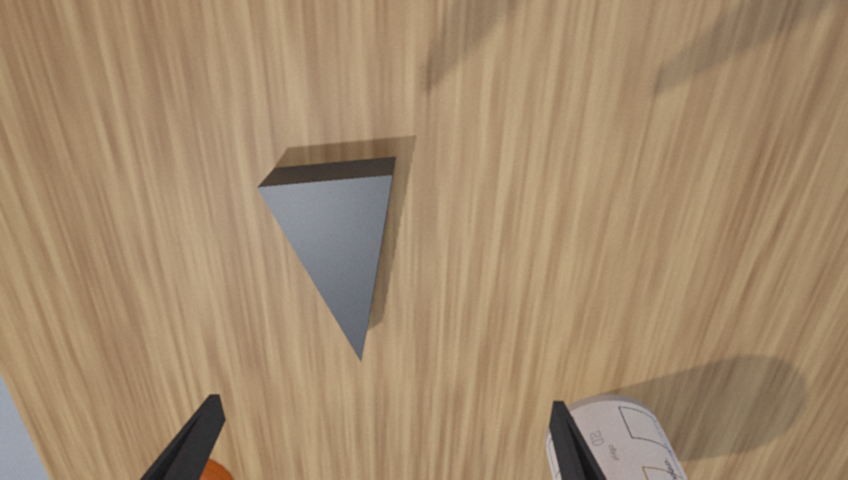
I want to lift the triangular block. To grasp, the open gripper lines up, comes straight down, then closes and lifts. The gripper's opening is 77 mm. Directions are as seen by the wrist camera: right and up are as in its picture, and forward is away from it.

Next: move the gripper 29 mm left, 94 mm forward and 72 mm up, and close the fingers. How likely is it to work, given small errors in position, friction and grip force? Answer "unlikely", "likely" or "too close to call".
too close to call

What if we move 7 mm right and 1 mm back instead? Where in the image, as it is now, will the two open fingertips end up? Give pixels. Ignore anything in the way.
[251, 408] and [582, 414]

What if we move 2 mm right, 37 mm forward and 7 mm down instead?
[277, 390] and [526, 395]
